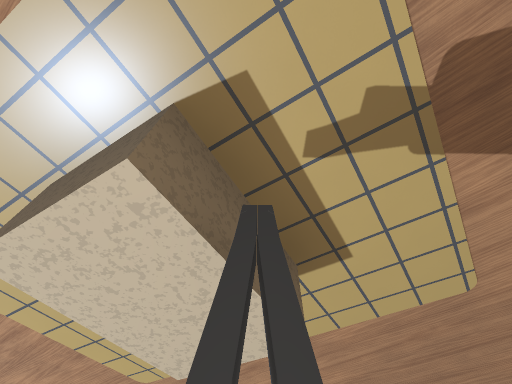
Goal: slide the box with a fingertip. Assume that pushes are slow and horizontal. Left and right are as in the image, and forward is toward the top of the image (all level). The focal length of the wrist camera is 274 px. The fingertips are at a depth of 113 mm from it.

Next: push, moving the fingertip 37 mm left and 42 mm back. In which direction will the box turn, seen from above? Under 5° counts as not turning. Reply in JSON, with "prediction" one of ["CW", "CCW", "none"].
{"prediction": "none"}
